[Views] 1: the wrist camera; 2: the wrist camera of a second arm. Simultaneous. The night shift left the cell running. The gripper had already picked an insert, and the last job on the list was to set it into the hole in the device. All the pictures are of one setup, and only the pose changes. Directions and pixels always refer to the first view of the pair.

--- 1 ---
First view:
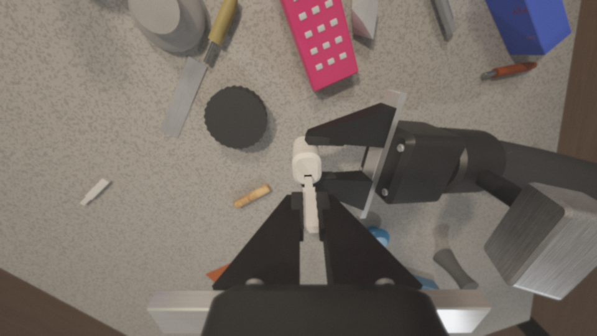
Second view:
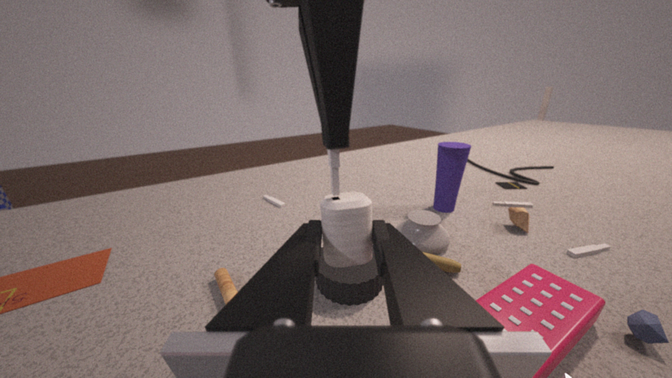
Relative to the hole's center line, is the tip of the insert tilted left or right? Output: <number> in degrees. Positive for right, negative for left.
0
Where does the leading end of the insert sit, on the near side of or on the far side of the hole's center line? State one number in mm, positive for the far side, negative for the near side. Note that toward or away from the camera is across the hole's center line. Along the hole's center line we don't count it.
0.0
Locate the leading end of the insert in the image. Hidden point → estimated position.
(308, 178)
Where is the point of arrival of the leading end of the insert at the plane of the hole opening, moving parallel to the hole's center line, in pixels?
(308, 177)

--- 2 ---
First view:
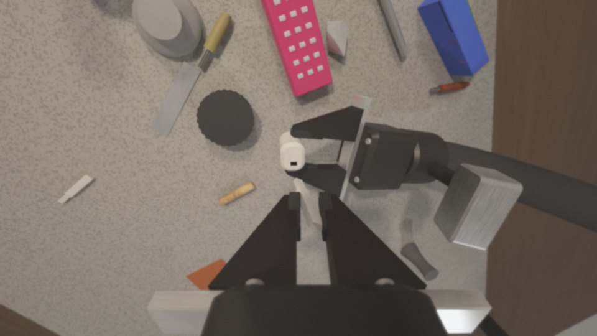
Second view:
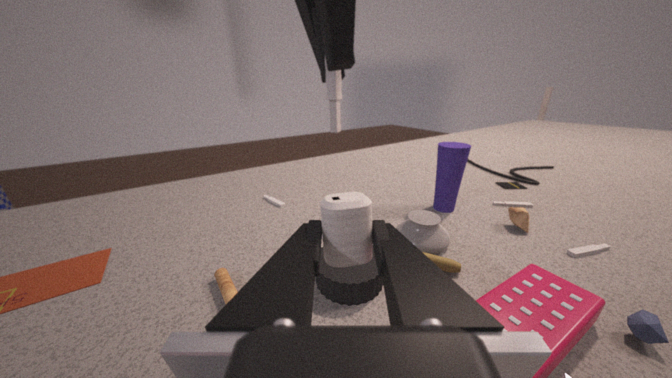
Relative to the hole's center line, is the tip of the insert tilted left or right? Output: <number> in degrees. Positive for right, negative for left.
-6
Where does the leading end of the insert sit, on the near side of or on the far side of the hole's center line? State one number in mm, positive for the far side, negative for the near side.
-1.4
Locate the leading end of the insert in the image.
(297, 180)
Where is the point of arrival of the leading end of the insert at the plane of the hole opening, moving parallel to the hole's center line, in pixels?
(294, 162)

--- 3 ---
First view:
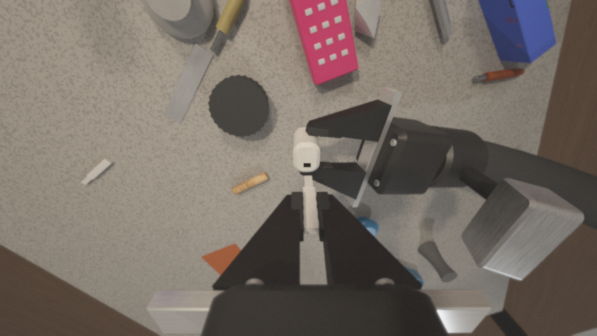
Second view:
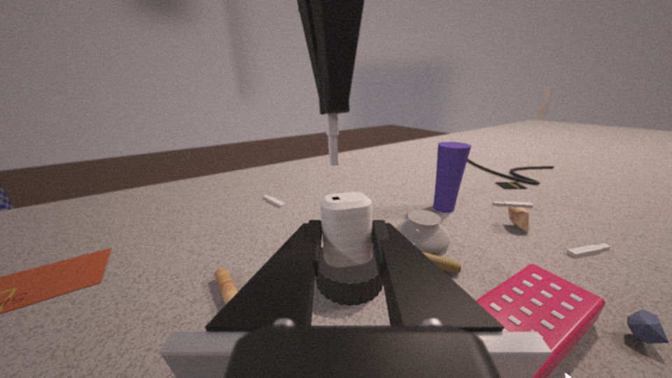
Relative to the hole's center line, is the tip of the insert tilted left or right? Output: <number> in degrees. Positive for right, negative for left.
0
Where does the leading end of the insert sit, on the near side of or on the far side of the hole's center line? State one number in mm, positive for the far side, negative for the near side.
0.0
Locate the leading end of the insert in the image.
(308, 177)
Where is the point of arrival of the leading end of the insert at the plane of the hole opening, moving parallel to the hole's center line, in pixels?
(307, 165)

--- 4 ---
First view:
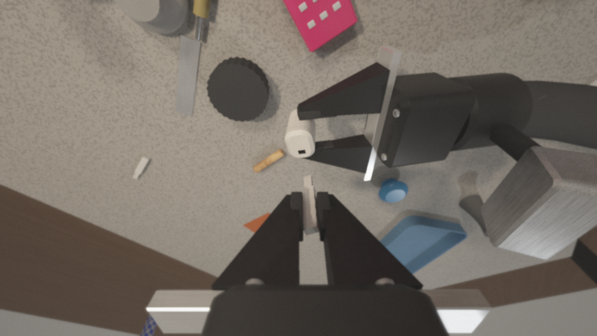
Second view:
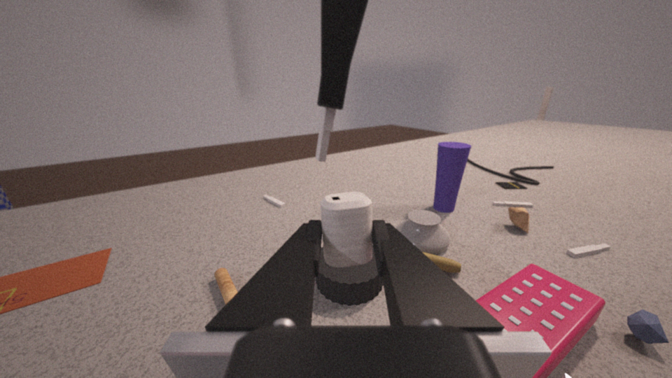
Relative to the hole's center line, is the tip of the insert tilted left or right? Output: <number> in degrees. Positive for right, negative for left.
-4
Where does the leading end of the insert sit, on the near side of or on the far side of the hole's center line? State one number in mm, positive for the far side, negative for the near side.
4.9
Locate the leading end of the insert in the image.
(308, 177)
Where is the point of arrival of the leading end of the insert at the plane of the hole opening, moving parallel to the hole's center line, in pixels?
(309, 158)

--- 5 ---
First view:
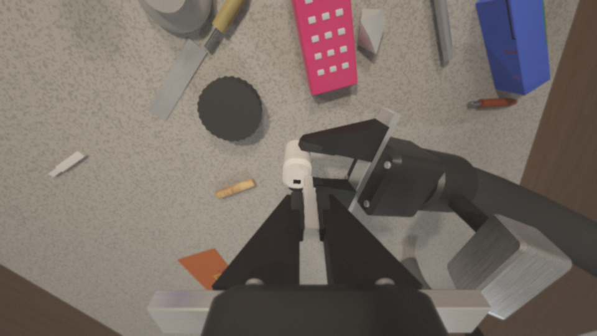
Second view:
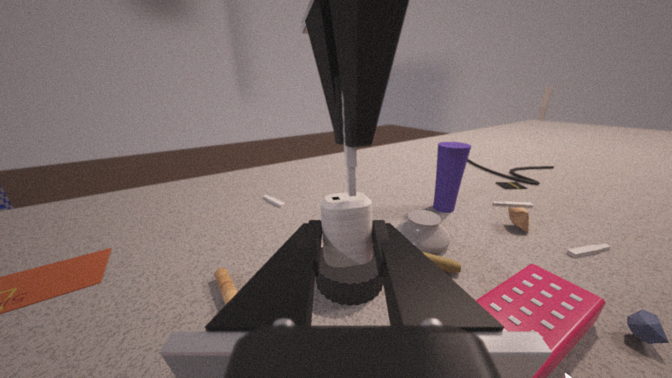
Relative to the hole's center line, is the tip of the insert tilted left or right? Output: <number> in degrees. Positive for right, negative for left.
0
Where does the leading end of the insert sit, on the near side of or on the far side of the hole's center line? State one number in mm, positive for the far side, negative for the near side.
-4.9
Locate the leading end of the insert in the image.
(308, 177)
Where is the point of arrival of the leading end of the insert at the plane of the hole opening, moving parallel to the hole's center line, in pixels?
(307, 175)
